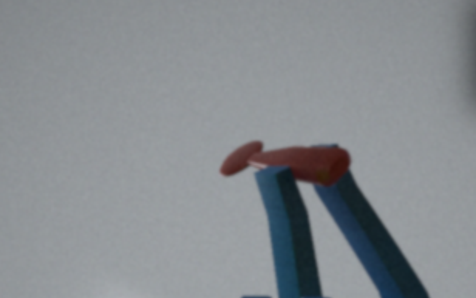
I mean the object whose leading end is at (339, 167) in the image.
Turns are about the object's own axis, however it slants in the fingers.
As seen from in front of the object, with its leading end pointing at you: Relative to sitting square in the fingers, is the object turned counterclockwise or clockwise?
Counterclockwise
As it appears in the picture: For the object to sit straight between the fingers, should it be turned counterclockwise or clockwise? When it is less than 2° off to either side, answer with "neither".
Clockwise
